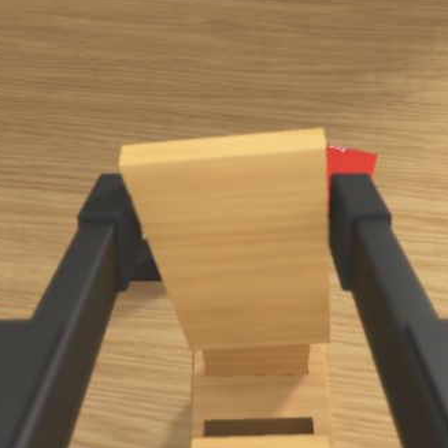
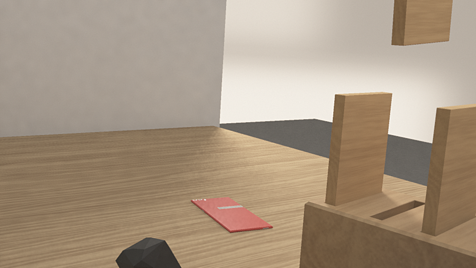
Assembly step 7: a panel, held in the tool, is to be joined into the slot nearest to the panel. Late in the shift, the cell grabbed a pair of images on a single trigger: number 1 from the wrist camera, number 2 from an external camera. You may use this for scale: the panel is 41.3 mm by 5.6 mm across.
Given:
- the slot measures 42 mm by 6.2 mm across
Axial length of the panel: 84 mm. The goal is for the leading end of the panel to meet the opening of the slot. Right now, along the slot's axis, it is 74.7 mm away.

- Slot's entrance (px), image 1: (258, 426)
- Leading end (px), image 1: (259, 338)
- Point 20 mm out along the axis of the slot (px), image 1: (257, 406)
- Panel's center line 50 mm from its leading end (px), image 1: (240, 242)
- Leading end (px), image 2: (421, 43)
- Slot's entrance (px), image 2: (399, 209)
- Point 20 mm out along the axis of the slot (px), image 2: (404, 166)
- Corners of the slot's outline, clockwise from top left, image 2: (368, 216), (414, 200), (426, 203), (381, 220)
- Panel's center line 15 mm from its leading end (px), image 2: (424, 7)
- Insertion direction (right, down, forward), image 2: [-0.06, 0.98, 0.17]
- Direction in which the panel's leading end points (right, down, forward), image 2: [0.00, 0.97, 0.23]
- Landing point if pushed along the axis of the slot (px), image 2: (402, 209)
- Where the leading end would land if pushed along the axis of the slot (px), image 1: (260, 429)
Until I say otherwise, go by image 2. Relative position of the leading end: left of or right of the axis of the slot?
Right
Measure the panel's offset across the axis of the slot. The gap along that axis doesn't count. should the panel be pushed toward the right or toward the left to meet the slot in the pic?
toward the left
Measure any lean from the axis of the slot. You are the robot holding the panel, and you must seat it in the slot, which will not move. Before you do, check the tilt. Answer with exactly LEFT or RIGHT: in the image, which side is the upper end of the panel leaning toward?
LEFT
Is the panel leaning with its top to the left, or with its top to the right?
Top to the left
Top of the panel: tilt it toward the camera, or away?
Away
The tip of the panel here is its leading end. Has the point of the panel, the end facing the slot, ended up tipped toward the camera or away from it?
Away from it
